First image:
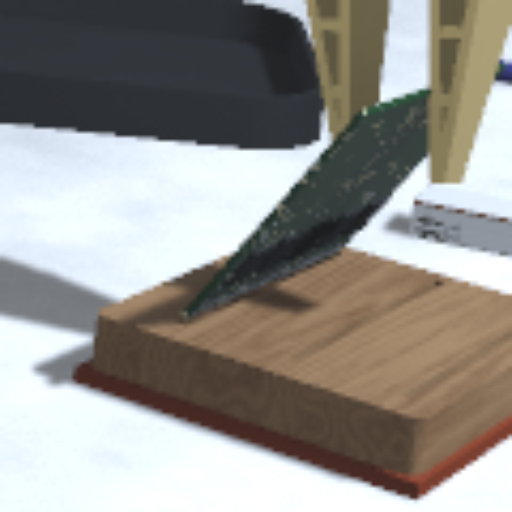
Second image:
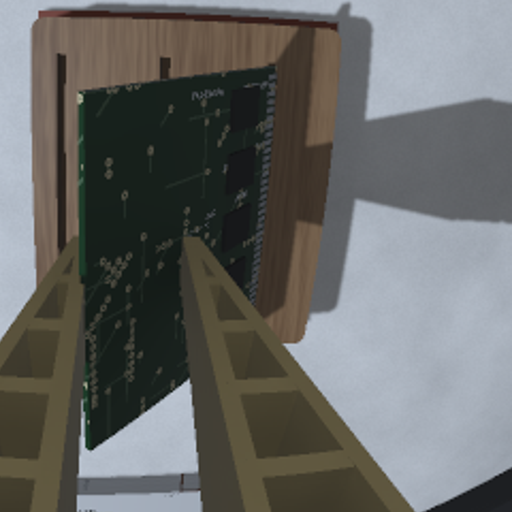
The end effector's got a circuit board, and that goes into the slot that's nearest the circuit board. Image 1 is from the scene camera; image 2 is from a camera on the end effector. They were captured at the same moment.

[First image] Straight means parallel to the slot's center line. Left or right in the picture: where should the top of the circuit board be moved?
Left
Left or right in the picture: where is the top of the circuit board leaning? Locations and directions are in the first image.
Right
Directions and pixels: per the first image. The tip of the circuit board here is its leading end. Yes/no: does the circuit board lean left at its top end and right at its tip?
no
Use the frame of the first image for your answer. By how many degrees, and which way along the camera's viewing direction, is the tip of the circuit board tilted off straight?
16° away from the camera
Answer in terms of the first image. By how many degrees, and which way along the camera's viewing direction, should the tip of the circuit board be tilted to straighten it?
16° toward the camera
